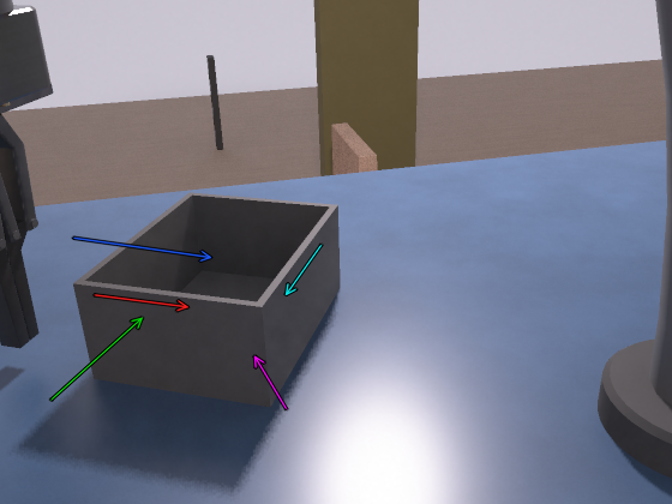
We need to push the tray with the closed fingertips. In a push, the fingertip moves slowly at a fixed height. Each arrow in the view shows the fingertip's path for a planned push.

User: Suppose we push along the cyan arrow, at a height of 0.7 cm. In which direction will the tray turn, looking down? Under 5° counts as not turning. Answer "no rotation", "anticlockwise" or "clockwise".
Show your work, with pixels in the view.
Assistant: The push goes from [321, 245] to [286, 294].
In the view, it goes mostly down.
The center of mass is at [225, 295]. Projected to the push's height, it's at [228, 317].
The push's line passes right of the center of mass.
Pushing down, right of the center of mass, turns it clockwise.
Answer: clockwise
